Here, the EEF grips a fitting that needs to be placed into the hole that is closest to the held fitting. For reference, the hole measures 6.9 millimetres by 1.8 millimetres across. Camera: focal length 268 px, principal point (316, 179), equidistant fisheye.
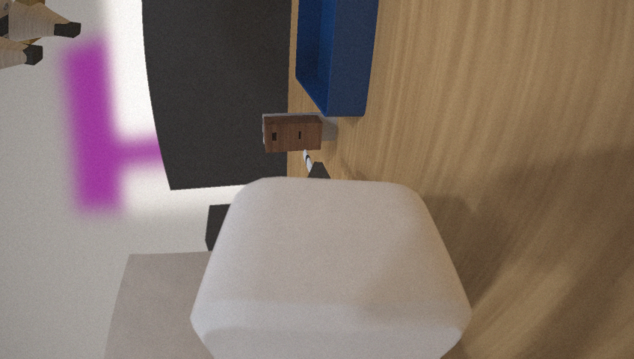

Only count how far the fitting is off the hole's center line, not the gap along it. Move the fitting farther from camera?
No

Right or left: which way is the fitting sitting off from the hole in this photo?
left
